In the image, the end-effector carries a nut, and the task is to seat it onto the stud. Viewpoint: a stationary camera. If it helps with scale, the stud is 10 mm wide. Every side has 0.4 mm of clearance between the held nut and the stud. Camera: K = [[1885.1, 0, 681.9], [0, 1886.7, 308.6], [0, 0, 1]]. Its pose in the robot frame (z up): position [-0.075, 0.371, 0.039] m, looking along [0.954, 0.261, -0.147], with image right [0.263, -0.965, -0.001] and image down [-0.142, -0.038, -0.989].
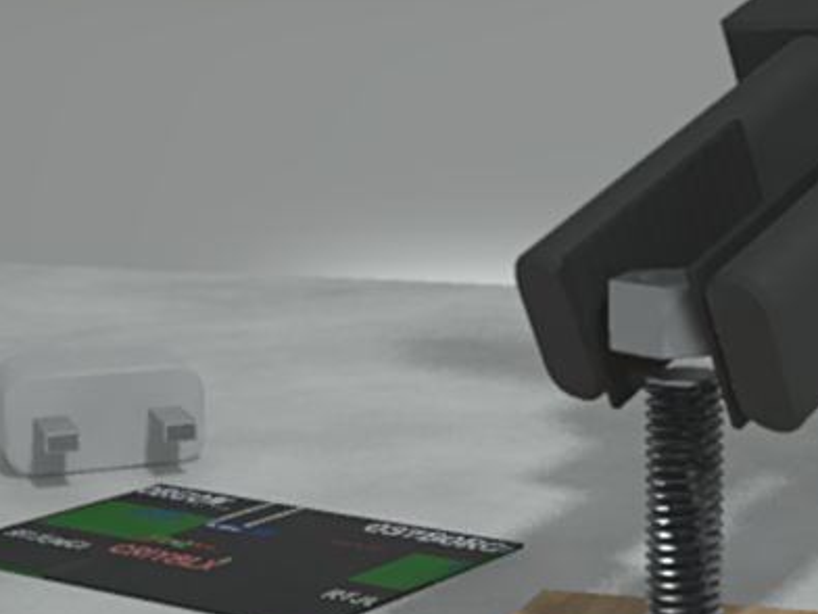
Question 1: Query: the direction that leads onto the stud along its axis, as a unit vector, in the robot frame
[0.00, 0.00, -1.00]
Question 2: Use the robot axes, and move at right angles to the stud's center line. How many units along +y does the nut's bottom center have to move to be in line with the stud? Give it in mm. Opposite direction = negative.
0.1
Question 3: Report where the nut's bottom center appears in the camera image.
(684, 347)
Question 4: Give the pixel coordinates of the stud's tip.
(684, 373)
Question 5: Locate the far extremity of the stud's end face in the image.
(684, 366)
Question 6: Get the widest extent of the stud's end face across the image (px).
78
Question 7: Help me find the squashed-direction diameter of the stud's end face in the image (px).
14
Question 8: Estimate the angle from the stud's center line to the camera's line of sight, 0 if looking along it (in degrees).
80
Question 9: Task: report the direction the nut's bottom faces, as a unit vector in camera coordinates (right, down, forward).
[0.00, 0.99, 0.15]
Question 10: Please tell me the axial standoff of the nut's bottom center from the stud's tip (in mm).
3.2
